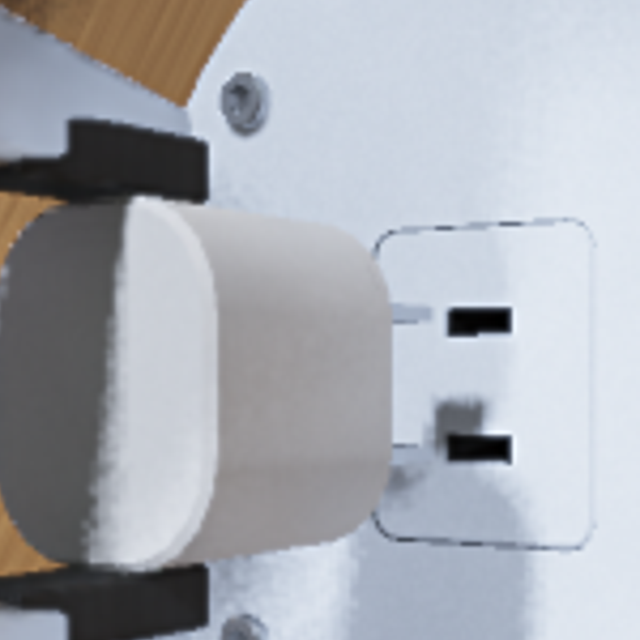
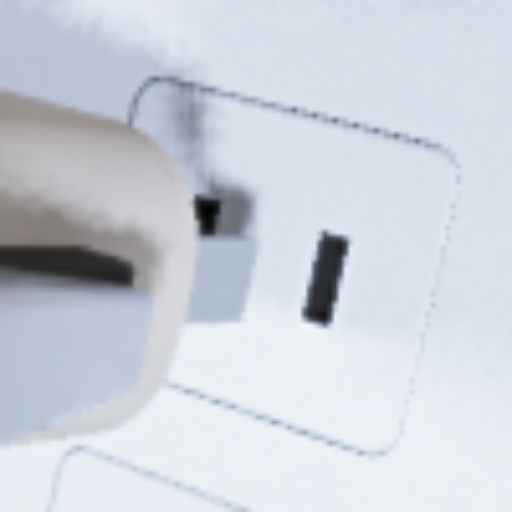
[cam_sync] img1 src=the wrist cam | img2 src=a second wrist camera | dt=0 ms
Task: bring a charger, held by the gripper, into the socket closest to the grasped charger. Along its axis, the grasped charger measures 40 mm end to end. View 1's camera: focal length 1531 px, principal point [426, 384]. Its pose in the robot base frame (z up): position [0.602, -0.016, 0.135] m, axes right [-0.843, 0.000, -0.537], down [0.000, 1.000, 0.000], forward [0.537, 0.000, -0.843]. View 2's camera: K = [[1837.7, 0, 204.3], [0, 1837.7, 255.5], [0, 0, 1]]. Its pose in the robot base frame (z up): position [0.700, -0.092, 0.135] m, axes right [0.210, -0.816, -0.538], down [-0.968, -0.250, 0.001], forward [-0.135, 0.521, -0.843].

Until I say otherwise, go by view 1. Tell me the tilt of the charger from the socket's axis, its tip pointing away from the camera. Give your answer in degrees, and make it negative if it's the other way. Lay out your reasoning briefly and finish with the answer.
If it were straight, the charger would be seen about 33° from end-on
It's seen about 33° from end-on
Its back end leans 33 - 33 = 0°
Answer: 0
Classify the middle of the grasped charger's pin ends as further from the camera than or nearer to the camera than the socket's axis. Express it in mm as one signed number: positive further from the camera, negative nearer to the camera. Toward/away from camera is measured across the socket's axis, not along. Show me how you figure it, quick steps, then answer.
View 1: tip at [406, 384], socket at [478, 385]
View 2: tip at [177, 258], socket at [260, 260]
Let g be the gap along the axis, d the offset away from view 1's camera, and s the offset downward in view 1
s ≈ -0.1 mm
In view 1 it looks 6.7 mm out along the axis: 0.51 g + 0.86 d = 6.7
In view 2 it looks 6.4 mm out along the axis: 0.51 g - 0.22 d + 0.83 s = 6.4
Solving: g = 12.8 mm, d = 0.2 mm
Answer: 0.2
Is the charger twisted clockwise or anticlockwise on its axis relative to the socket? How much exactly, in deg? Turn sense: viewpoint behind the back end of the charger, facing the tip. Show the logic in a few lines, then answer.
Across its tip, its midline runs from [406, 460] to [406, 307]
Matched to the socket, that would run from [406, 460] to [406, 307]
So it's rolled about 0°
Answer: 0°
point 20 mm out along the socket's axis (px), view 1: [363, 385]
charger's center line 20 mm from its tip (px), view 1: [272, 384]
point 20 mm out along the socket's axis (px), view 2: [122, 260]
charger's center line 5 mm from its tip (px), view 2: [141, 258]
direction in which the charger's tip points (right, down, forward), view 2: [0.54, 0.00, 0.84]
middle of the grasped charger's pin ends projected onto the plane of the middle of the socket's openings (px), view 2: [262, 258]
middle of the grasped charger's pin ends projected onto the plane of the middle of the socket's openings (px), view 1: [476, 384]
